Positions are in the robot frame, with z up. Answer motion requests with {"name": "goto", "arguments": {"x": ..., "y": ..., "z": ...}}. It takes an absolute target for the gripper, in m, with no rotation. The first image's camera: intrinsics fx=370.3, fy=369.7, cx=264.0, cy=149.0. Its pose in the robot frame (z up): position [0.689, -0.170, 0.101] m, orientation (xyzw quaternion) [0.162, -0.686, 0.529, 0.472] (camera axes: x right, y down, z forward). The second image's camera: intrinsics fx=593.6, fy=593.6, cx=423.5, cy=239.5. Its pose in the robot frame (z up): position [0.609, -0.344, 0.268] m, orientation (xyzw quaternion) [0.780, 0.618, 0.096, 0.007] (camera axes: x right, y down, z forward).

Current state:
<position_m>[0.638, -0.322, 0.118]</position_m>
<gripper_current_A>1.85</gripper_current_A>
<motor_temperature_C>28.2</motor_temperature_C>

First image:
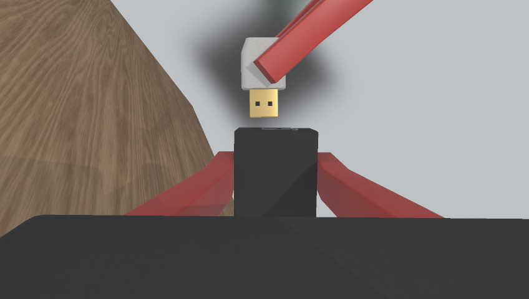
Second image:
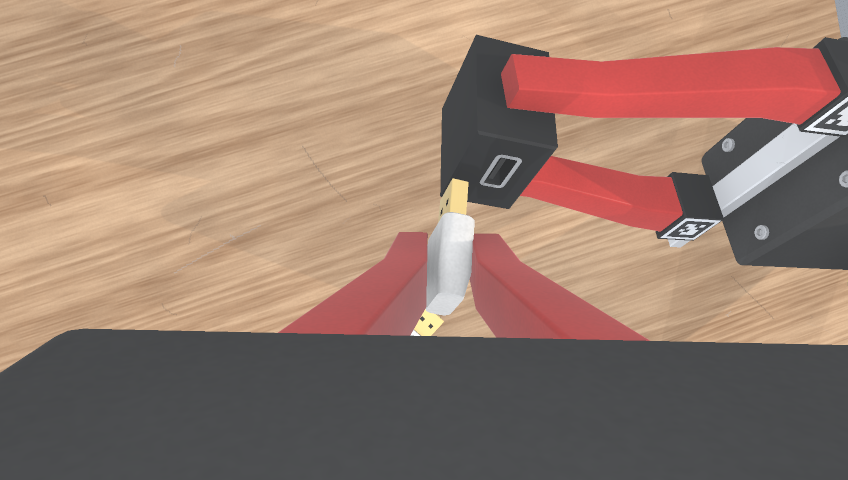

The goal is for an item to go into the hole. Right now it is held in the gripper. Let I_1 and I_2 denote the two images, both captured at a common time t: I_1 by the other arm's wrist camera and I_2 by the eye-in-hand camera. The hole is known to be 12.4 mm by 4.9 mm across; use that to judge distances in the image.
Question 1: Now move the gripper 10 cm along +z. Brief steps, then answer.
Now at [0.638, -0.322, 0.118]
Move by [0.000, 0.000, 0.100]
x: 0.638 + 0.000 = 0.638
y: -0.322 + 0.000 = -0.322
z: 0.118 + 0.100 = 0.218
Answer: {"name": "goto", "arguments": {"x": 0.638, "y": -0.322, "z": 0.218}}
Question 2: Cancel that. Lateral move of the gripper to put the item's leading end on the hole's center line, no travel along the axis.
{"name": "goto", "arguments": {"x": 0.639, "y": -0.310, "z": 0.123}}
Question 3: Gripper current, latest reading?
1.85 A
